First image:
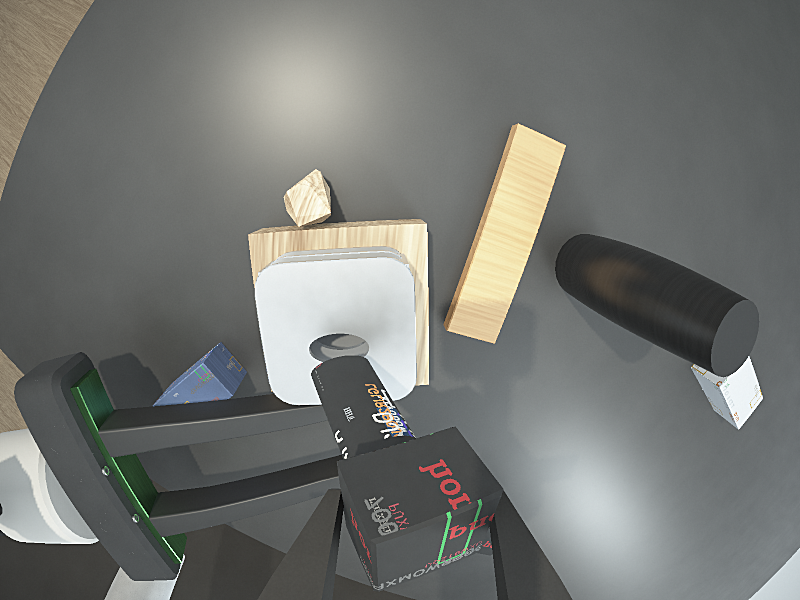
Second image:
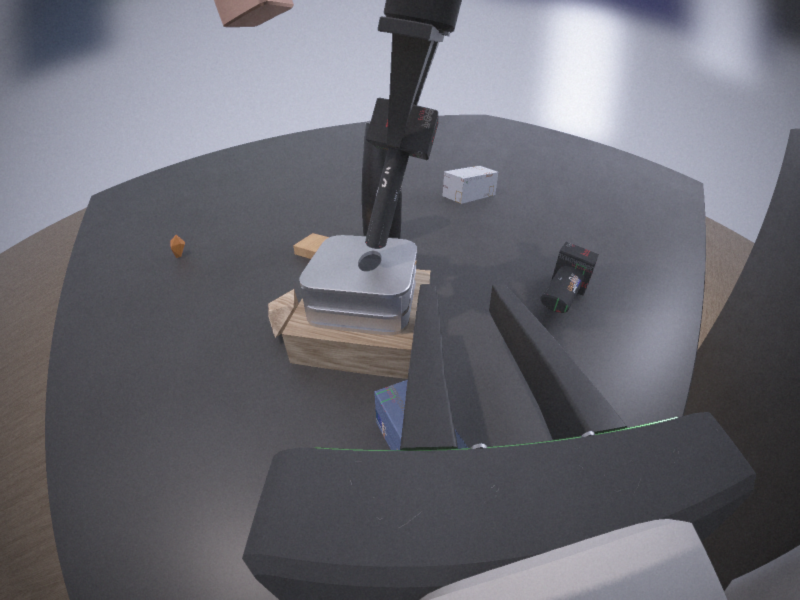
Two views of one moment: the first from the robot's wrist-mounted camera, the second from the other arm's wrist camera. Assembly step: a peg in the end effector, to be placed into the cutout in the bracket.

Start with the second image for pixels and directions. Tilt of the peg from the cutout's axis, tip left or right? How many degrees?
left, 15 deg
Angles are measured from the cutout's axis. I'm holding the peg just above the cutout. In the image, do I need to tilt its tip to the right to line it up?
Yes
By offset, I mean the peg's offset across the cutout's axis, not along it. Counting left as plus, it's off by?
-3.5 mm
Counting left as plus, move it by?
3.5 mm
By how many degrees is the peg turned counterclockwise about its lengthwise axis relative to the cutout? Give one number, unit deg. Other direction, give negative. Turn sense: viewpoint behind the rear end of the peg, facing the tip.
-1
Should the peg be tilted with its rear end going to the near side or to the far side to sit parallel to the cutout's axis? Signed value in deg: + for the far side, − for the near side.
-16
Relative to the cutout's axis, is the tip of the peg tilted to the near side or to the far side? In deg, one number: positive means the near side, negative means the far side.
+16
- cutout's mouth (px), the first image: (338, 349)
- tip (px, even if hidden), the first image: (339, 367)
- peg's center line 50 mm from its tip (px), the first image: (387, 461)
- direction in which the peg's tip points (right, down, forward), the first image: [-0.40, -0.42, 0.81]
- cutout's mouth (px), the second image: (369, 260)
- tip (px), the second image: (375, 245)
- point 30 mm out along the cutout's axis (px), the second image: (368, 214)
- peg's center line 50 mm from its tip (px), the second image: (396, 162)
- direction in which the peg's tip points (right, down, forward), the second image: [-0.25, 0.91, 0.32]
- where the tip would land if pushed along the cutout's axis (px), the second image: (375, 260)
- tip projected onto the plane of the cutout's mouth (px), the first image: (341, 356)
